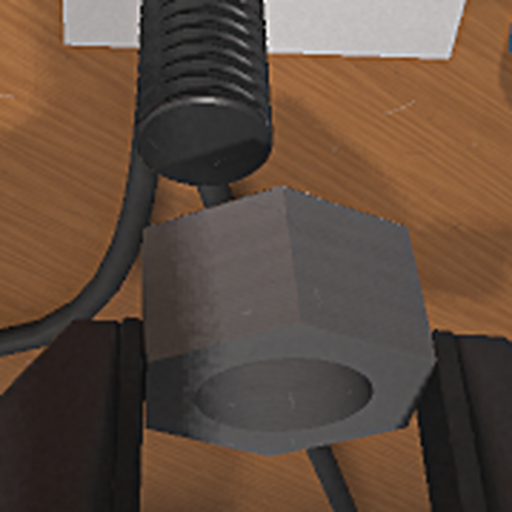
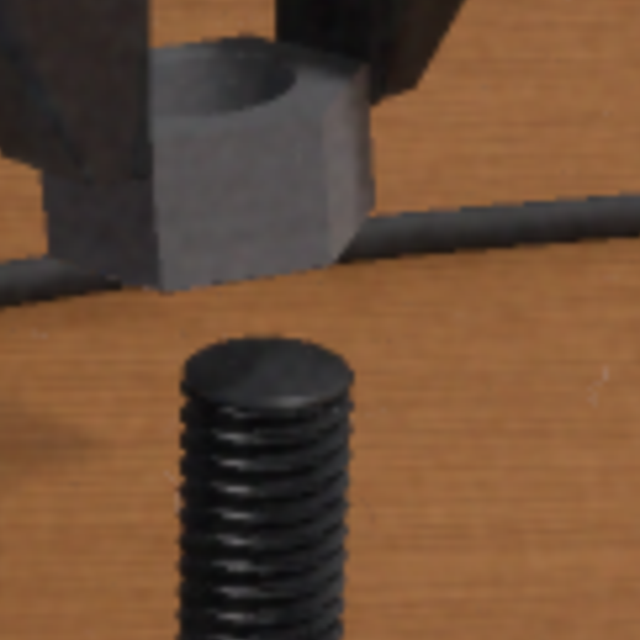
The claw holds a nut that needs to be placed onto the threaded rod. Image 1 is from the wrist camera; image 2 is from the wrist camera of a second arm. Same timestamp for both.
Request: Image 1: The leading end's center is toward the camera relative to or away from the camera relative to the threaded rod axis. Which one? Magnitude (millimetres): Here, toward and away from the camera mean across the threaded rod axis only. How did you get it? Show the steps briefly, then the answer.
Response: Image 1: leading end at (267, 263), threaded rod at (203, 146)
Image 2: leading end at (214, 233), threaded rod at (267, 367)
Let g be the gap along the axis, d the offset away from image 1's camera, and s the offset to the right in image 1
s ≈ 6.3 mm
In image 1 it looks 11.7 mm out along the axis: 0.77 g + 0.63 d - 0.02 s = 11.7
In image 2 it looks -5.0 mm across the axis (right is positive): -0.76 d - 0.65 s = -5.0
Solving: g = 14.4 mm, d = 1.2 mm
Answer: Away, 1.2 mm
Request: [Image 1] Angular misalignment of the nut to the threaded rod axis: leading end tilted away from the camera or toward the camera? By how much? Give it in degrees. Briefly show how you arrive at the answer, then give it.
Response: If it were straight, the nut would be seen about 56° from end-on
It's seen about 62° from end-on
Its back end leans 62 - 56 = 6° away from the camera, so its leading end points toward the camera
Answer: Toward, 6°
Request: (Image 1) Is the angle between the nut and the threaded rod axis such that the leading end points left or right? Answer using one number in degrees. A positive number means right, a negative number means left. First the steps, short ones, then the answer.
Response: Leading end at (267, 263)
10 mm back along its center line: (278, 359)
If it were straight, that would be at (273, 354)
The difference has a component of 5.9 px right
At about 10.63 px/mm, that's 5.9 / 10.63 = 0.6 mm
Its back end leans asin(0.6 / 10) = 3° that way, so its leading end points left
Answer: -3
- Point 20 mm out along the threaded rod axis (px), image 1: (205, 306)
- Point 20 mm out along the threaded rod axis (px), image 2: (273, 158)
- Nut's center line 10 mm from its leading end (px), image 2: (204, 125)
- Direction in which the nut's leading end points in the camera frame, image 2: [0.07, 0.92, 0.39]
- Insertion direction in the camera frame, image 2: [-0.03, 0.91, 0.41]
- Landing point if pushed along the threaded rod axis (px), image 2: (211, 382)
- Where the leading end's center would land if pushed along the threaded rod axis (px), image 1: (260, 152)
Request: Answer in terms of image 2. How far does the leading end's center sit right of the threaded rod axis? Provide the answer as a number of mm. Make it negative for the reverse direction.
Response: -5.1
